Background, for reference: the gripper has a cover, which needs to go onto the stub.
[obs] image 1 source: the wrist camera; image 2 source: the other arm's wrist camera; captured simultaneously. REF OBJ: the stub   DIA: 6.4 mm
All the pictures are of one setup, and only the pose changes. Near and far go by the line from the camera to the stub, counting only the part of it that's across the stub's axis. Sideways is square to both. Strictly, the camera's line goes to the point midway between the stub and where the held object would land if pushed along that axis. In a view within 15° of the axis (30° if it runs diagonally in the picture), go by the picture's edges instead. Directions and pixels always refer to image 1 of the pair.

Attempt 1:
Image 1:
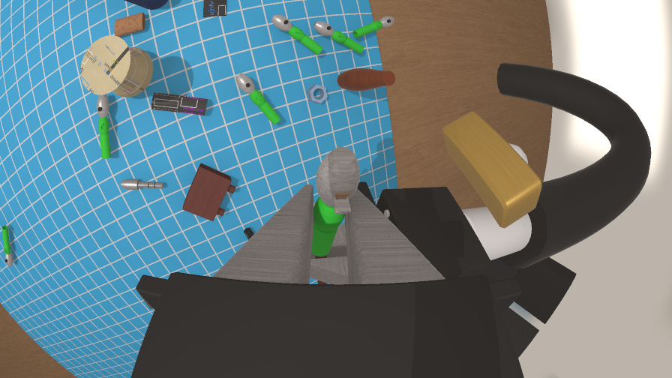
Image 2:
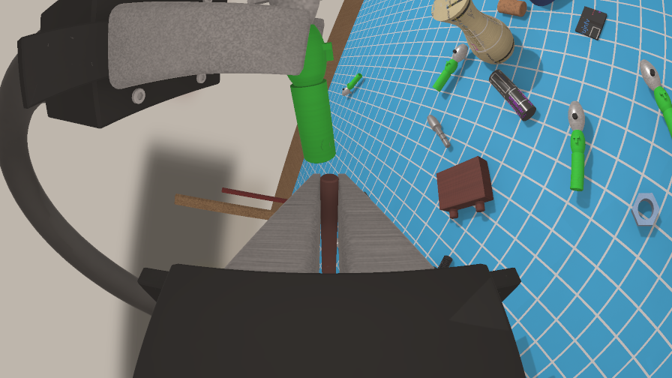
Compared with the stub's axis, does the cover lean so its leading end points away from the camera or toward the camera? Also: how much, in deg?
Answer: away, 6°
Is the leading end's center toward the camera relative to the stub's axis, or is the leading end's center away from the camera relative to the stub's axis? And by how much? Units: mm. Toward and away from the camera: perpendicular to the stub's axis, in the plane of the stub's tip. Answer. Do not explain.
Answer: toward, 3.2 mm
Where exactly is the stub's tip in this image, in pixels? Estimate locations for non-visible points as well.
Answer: [320, 249]

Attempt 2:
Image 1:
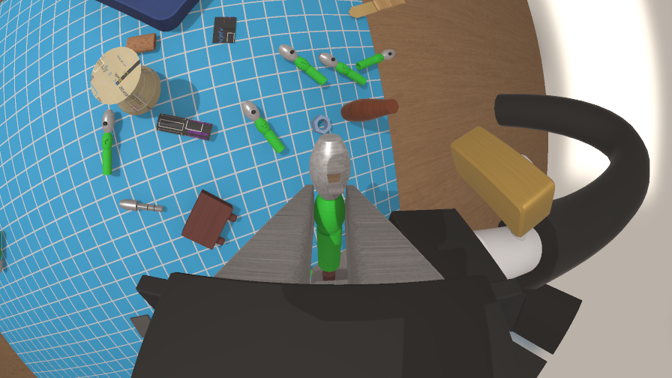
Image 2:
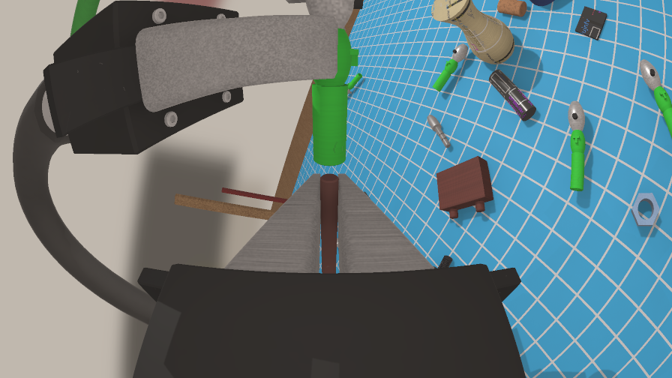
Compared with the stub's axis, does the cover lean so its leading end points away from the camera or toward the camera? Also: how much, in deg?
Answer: 0°
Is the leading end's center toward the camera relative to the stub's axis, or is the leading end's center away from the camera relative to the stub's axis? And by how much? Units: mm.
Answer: 0.0 mm
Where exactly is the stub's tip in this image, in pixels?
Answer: [329, 271]

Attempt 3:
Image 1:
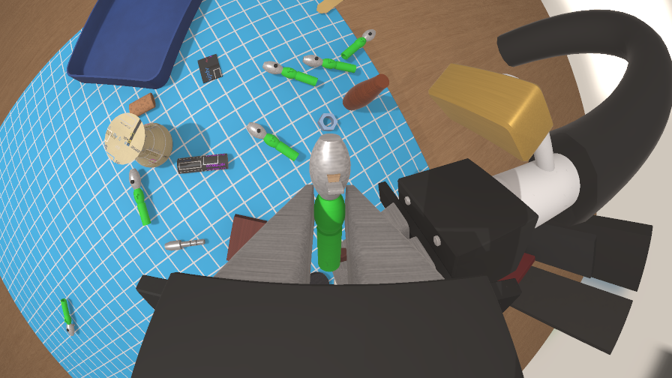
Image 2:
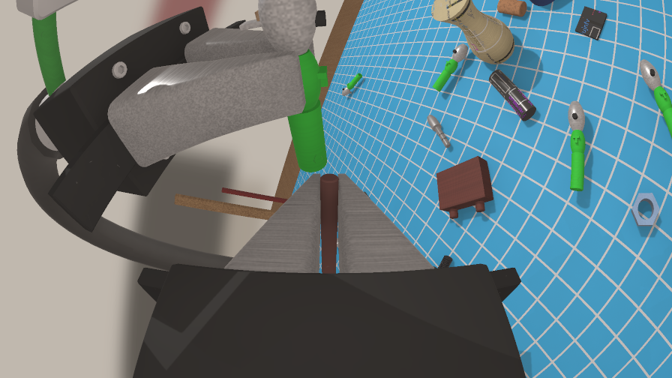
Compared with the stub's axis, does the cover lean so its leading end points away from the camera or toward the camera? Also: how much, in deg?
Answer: away, 8°
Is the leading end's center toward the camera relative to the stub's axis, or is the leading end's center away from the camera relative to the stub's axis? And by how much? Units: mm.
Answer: toward, 4.8 mm
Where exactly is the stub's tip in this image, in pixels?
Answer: [341, 252]
